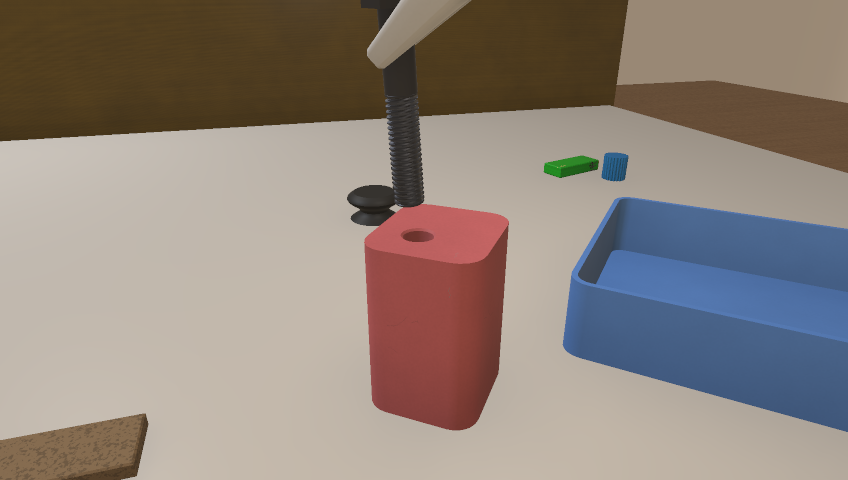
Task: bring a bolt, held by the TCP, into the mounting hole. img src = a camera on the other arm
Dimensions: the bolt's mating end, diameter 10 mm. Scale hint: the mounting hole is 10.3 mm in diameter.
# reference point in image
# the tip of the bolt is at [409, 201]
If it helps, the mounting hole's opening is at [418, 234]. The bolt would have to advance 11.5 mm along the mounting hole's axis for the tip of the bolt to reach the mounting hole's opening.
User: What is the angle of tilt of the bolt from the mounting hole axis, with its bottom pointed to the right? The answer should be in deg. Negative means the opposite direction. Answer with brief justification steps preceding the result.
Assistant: Bottom at [409, 201]
50 mm back along its center line: [396, 36]
If it were straight, that would be at [407, 34]
The difference has a component of 10.3 px to the left
At about 3.58 px/mm, that's 10.3 / 3.58 = 2.9 mm
Its top leans asin(2.9 / 50) = 3° that way, so its bottom points to the right
=> +3

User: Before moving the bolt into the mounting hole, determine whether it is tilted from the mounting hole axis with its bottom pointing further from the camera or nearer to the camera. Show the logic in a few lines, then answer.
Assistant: If it were straight, the bolt would be seen about 70° from end-on
It's seen about 66° from end-on
Its top leans 70 - 66 = 4° nearer to the camera, so its bottom points further from the camera
=> Further
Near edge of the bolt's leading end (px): [409, 207]
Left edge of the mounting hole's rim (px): [402, 235]
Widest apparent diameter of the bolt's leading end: 30 px
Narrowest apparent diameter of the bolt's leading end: 12 px
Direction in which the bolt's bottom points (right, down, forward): [0.06, 0.88, 0.48]
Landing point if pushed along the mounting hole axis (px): [409, 234]
